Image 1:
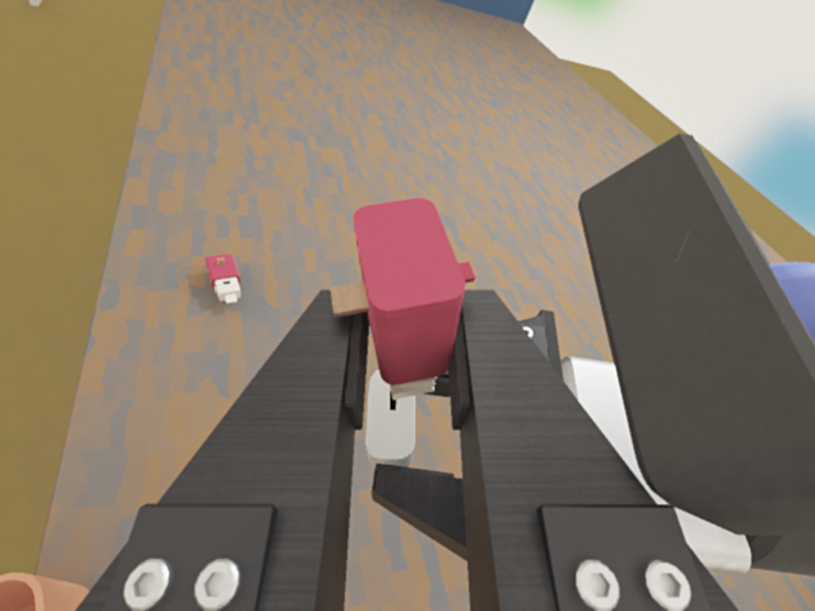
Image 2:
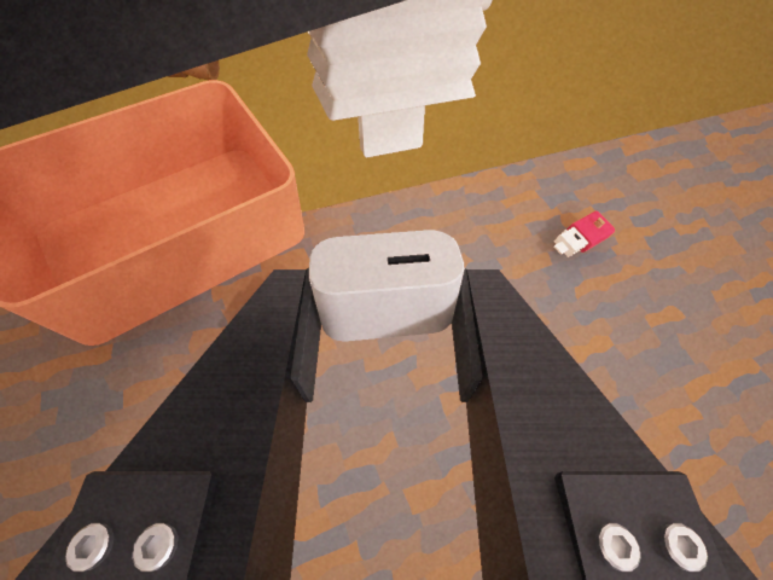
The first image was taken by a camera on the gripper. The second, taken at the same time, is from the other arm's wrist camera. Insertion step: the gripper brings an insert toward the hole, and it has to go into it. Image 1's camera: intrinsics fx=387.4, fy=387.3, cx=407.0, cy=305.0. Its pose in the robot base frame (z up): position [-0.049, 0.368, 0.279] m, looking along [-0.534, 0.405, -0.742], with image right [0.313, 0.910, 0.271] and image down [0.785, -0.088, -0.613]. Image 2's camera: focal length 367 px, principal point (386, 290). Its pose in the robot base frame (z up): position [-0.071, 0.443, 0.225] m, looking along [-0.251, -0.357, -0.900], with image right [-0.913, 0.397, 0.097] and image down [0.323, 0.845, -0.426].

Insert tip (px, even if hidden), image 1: (406, 375)
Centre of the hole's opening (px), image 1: (393, 397)
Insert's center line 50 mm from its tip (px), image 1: (405, 251)
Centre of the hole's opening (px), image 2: (408, 259)
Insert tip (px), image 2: (391, 148)
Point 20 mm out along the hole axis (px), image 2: (413, 171)
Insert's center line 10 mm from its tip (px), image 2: (391, 68)
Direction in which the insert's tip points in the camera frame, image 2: [0.02, 0.65, 0.76]
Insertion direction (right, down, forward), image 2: [0.01, 0.63, 0.78]
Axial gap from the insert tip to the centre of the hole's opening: 26.2 mm
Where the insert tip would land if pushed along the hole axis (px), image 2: (391, 275)
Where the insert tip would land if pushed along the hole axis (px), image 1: (404, 409)

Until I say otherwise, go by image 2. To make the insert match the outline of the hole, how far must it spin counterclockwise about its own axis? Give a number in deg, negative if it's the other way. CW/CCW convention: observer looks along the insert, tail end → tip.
-13

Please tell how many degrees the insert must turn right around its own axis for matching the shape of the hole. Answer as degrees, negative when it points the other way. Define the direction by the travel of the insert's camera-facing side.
-13

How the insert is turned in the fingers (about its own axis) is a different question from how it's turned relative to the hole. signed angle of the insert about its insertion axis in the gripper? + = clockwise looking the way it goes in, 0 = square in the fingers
-13°

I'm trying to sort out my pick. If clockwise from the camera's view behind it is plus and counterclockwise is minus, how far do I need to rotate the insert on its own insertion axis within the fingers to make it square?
13°

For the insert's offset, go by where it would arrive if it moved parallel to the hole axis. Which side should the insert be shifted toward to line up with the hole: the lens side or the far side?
the far side

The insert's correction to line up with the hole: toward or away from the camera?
Away

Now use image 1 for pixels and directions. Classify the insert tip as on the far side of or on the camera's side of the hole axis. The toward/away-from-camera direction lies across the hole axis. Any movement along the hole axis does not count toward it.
Camera's side
